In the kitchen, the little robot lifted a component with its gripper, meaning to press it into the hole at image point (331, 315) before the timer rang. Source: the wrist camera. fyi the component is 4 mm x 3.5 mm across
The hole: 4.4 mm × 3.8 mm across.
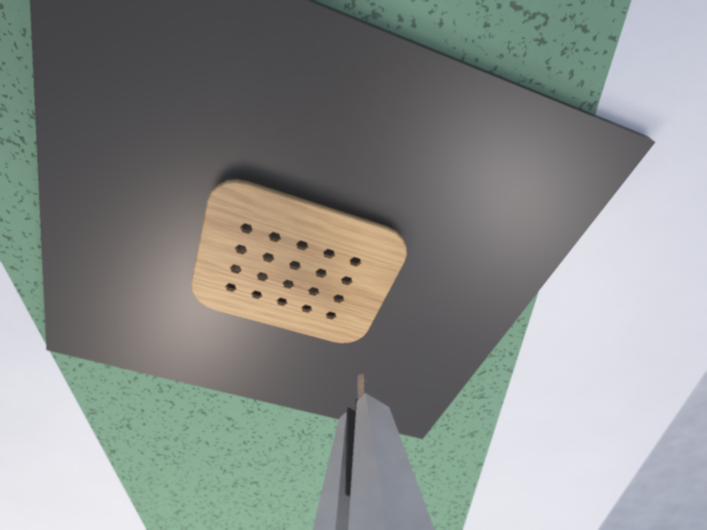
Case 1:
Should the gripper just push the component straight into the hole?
Not yet. Swing the component's back end 9° away from the camera, pivoting on its tip. Turn it 18° counterclockwise, as seen from its back end. Move the component 1.3 cm left and 0.8 cm towards the camera. Then slide it straight in.
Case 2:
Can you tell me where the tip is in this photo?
x=362, y=377
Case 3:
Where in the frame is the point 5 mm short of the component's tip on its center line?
x=363, y=387
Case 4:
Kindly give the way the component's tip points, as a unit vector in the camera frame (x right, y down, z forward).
[0.00, -0.46, 0.89]
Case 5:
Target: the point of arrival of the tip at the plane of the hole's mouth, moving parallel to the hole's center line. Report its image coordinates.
x=363, y=332
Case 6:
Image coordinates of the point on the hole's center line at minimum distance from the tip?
x=327, y=359
